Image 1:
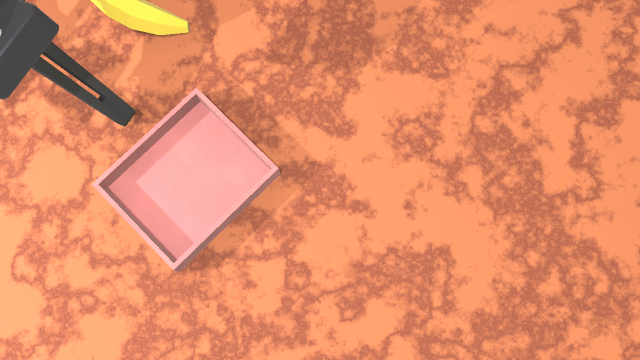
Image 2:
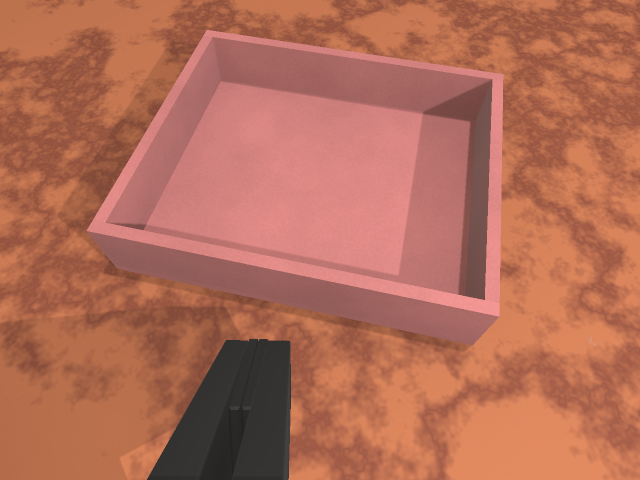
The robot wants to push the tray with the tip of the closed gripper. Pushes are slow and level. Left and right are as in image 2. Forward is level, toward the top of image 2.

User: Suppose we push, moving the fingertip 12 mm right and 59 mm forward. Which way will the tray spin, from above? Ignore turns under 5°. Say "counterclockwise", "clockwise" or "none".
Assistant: none
